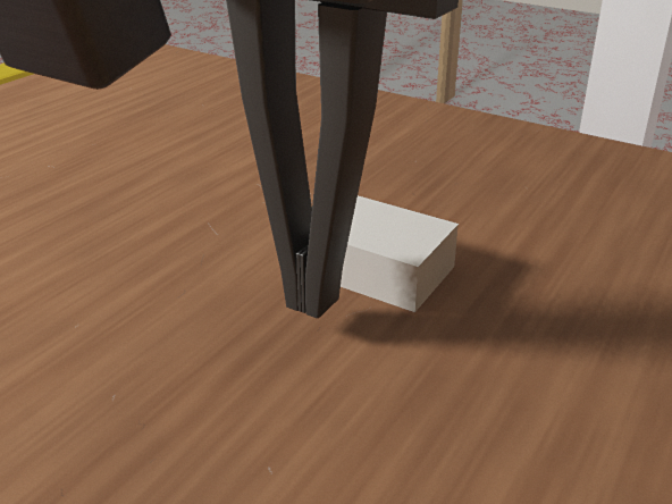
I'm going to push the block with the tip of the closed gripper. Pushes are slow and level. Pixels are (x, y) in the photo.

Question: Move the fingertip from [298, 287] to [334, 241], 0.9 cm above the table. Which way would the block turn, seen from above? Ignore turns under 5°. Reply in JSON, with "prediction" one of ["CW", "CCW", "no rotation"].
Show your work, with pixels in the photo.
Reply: In the photo, it goes mostly up.
The center of mass is at [374, 247].
The push's line passes left of the center of mass.
Pushing up, left of the center of mass, turns it clockwise.
Answer: {"prediction": "CW"}
